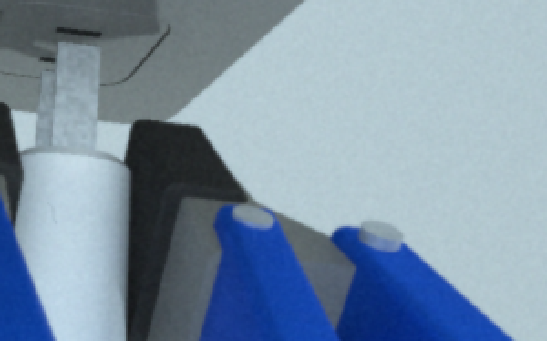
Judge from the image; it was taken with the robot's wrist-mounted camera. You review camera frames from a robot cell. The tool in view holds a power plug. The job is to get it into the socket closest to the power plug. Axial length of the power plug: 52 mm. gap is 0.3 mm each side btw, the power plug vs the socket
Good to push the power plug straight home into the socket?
Yes. It's lined up and straight, so slide it straight in.
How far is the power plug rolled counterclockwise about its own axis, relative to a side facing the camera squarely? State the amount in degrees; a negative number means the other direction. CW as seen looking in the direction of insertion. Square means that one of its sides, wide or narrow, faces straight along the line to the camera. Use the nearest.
-11
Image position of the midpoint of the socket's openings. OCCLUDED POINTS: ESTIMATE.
(69, 47)
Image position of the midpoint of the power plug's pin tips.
(69, 58)
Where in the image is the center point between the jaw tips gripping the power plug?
(56, 189)
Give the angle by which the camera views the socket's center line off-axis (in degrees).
68
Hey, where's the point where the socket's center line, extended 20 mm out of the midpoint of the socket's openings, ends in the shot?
(62, 172)
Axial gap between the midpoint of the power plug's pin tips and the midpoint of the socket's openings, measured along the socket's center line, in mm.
1.9 mm
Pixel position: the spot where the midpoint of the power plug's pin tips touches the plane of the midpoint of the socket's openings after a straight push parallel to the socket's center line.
(70, 47)
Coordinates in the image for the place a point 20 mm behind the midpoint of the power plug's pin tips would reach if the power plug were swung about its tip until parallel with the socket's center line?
(62, 184)
